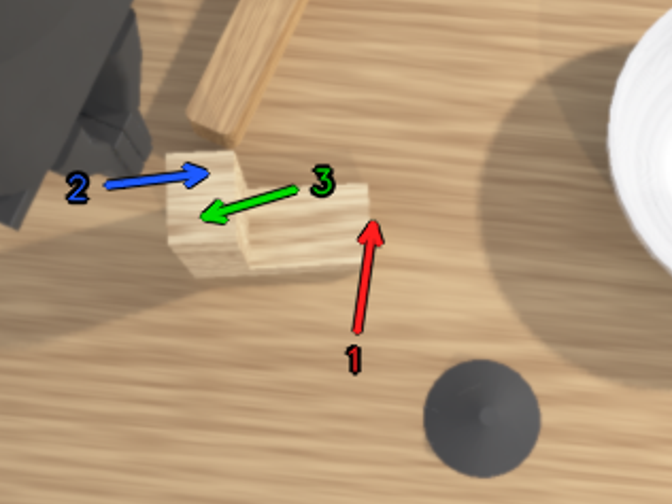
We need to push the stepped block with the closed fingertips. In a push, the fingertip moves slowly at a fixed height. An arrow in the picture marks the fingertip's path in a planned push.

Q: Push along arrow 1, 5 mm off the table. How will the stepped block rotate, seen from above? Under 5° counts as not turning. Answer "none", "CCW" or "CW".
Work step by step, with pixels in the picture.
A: The push goes from [357, 330] to [373, 225].
In the picture, it goes mostly up.
The center of mass is at [244, 222]. Projected to the push's height, it's at [249, 234].
The push's line passes right of the center of mass.
Pushing up, right of the center of mass, turns it counterclockwise.
Answer: CCW
